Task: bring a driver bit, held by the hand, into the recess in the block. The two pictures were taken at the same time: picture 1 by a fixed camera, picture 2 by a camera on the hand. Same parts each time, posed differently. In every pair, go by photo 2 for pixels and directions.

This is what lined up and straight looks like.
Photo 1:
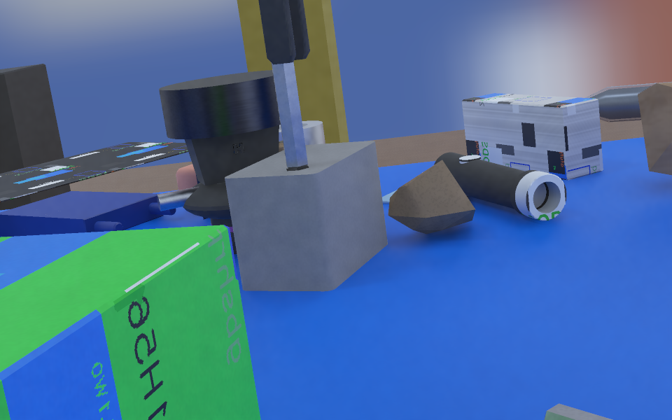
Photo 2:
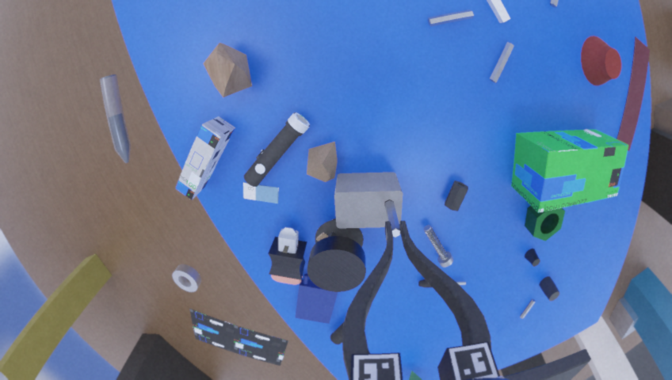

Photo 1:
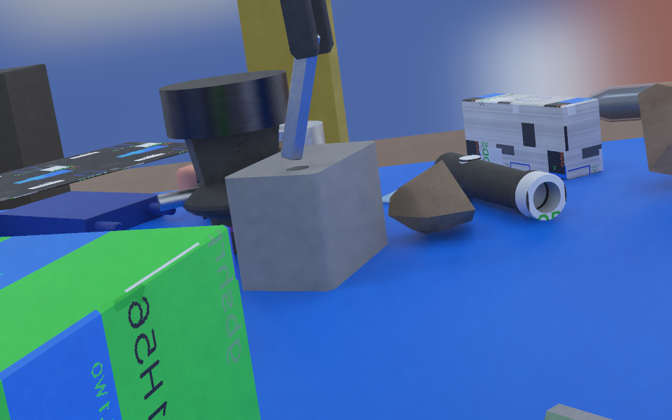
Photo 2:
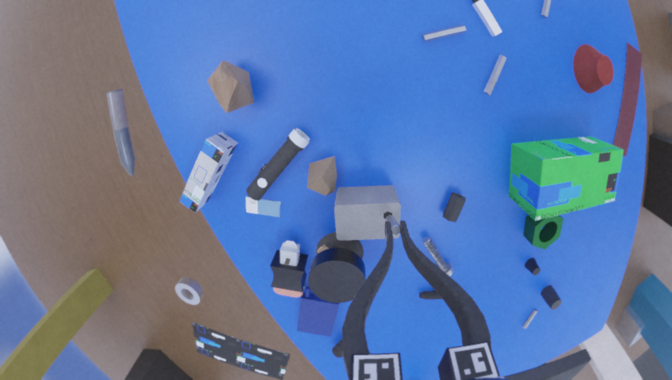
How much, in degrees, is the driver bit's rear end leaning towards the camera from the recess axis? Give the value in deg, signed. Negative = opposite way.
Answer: +17
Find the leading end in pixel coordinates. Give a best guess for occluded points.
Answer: (389, 219)
